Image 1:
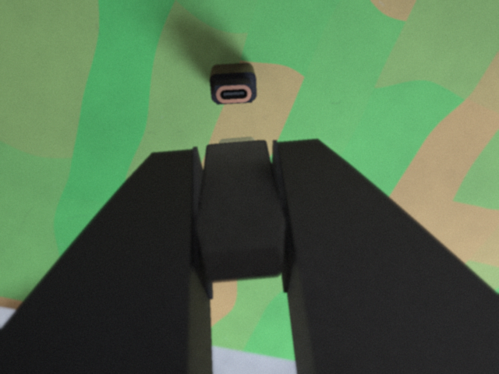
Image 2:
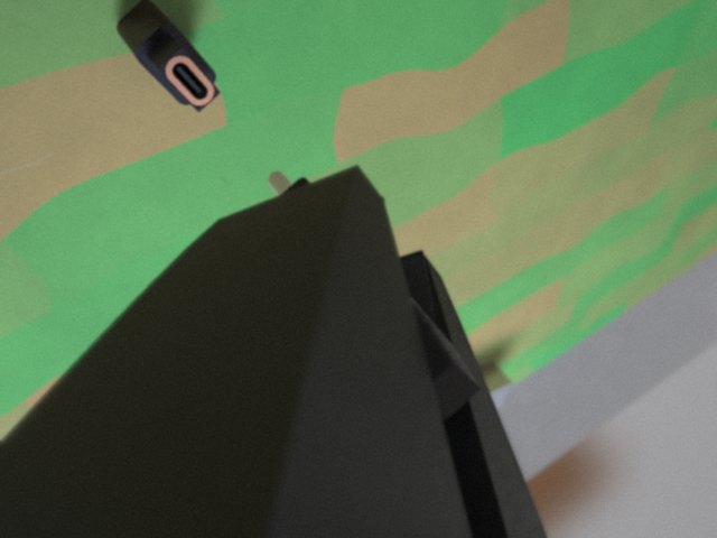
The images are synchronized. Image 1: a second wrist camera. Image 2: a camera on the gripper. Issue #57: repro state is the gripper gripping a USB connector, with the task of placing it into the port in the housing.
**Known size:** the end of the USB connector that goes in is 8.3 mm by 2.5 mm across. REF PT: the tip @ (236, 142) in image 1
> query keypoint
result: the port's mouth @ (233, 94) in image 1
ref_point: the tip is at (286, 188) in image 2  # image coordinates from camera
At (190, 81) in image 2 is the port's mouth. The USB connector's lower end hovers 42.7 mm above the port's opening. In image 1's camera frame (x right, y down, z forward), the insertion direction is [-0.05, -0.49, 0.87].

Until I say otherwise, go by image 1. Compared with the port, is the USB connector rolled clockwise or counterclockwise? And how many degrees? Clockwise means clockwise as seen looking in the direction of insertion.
1° counterclockwise
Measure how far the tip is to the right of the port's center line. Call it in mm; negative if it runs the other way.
-0.1
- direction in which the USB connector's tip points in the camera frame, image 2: [-0.50, -0.61, 0.61]
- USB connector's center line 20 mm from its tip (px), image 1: (239, 186)
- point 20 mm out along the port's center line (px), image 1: (235, 113)
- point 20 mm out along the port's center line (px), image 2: (227, 125)
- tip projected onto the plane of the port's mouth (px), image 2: (192, 79)
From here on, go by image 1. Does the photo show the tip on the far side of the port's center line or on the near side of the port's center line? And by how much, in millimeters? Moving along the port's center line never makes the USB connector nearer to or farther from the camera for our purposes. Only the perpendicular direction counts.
0.7 mm to the near side
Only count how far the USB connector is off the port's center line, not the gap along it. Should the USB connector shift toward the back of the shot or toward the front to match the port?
Toward the back
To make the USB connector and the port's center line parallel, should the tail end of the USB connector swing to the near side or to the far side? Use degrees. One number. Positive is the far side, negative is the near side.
-1
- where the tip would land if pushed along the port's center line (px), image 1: (233, 92)
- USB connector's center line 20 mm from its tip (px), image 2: (351, 270)
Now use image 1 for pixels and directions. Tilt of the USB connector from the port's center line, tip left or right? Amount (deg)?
0°
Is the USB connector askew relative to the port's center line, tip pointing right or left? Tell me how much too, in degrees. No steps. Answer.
0°
